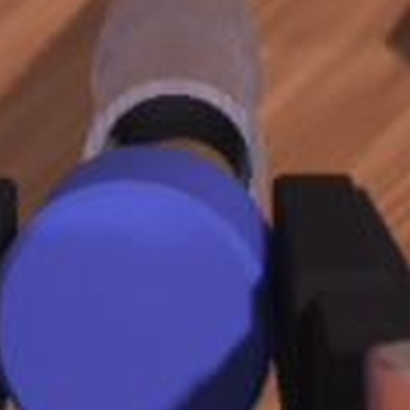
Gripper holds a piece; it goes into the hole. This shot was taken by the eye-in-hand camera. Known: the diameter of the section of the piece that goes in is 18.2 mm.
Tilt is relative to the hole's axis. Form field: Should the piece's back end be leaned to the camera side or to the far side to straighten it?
The back end should be leaned 2° to the far side.
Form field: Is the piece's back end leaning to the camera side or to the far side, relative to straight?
The back end leans 2° to the camera side.
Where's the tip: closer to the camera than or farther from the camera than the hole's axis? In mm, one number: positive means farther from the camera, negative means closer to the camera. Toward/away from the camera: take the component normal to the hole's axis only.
1.6
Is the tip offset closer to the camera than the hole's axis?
No
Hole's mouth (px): (174, 171)
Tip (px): (181, 198)
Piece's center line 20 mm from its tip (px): (160, 250)
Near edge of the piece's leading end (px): (182, 138)
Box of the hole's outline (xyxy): [97, 93, 251, 248]
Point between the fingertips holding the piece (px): (145, 270)
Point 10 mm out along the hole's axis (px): (173, 196)
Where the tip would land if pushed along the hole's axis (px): (181, 184)
